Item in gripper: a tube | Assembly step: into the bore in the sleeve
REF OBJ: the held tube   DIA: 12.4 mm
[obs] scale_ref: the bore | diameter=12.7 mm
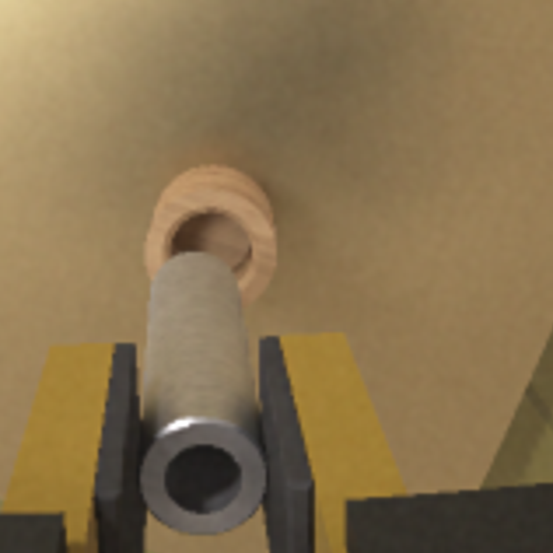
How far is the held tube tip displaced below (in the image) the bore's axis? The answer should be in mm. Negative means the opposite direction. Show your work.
Tip at (194, 294), bore at (210, 254)
Gap along the axis ≈ 18.7 mm
Pushed straight in, it lands at (199, 259)
Its miss has a component of 5.5 px down in the image
Scale that way ≈ 6.33 px/mm
Offset = 5.5 / 6.33 = 0.9 mm
So: 0.9

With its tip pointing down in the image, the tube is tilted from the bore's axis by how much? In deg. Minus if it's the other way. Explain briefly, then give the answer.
Tip at (194, 294)
50 mm back along its center line: (201, 443)
If it were straight, that would be at (176, 439)
The difference has a component of 4.3 px down in the image
At about 9.22 px/mm, that's 4.3 / 9.22 = 0.5 mm
Its tail end leans asin(0.5 / 50) = 1° that way, so its tip points up in the image
So: -1

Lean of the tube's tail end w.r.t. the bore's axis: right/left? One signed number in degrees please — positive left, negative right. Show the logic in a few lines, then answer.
Tip at (194, 294)
50 mm back along its center line: (201, 443)
If it were straight, that would be at (176, 439)
The difference has a component of 24.8 px right
At about 10.13 px/mm, that's 24.8 / 10.13 = 2.4 mm
Its tail end leans asin(2.4 / 50) = 3° that way, so its tip points left
So: -3
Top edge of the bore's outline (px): (210, 213)
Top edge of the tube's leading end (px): (194, 251)
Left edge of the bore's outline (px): (169, 254)
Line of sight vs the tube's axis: 17 degrees
